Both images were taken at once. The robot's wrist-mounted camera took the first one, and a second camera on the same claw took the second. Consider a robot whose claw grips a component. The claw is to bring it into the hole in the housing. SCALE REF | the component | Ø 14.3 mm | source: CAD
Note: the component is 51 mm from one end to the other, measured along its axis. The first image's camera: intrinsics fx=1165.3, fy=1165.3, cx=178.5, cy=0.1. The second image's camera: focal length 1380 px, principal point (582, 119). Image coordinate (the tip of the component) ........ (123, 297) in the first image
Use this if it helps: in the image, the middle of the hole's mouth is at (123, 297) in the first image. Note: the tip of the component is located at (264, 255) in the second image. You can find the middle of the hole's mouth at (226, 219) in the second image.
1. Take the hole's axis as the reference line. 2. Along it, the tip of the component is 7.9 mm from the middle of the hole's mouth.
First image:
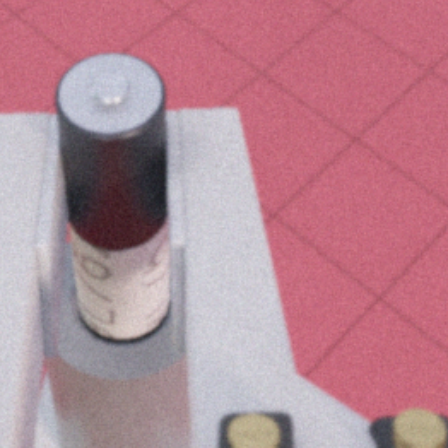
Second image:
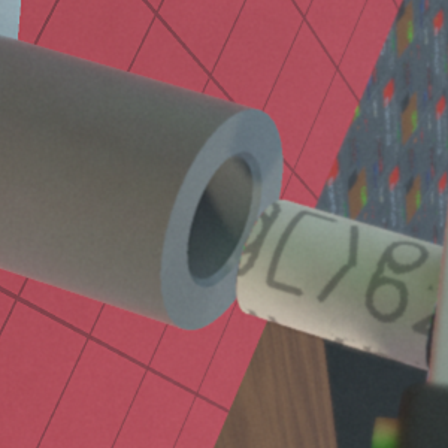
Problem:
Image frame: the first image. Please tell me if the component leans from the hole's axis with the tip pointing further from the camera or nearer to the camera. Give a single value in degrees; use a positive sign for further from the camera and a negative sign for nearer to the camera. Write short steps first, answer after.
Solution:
Tip at (123, 297)
50 mm back along its center line: (110, 92)
If it were straight, that would be at (111, 96)
The difference has a component of 3.8 px further from the camera
At about 6.12 px/mm, that's 3.8 / 6.12 = 0.6 mm
Its back end leans asin(0.6 / 50) = 1° that way, so its tip points nearer to the camera
Final answer: -1

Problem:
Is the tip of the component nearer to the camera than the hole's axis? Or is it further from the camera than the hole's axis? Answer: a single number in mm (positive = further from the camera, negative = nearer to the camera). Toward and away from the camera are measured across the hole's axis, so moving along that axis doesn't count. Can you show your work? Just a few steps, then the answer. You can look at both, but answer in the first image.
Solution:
The first image: tip at (123, 297), hole at (123, 297)
The second image: tip at (264, 255), hole at (226, 219)
Let g be the gap along the axis, d the offset away from the first image's camera, and s the offset to the right in the first image
s ≈ 0.0 mm
In the first image it looks 0.0 mm out along the axis: 0.5 g + 0.87 d = 0.0
In the second image it looks 5.7 mm out along the axis: 0.91 g + 0.33 d + 0.26 s = 5.7
Solving: g = 7.9 mm, d = -4.5 mm
Final answer: -4.5
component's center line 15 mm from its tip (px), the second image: (377, 290)
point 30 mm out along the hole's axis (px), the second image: (446, 288)
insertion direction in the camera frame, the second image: [-0.94, -0.26, 0.21]
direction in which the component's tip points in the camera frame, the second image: [-0.95, -0.25, 0.20]
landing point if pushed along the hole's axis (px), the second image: (206, 237)
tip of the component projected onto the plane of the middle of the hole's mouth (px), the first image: (125, 322)
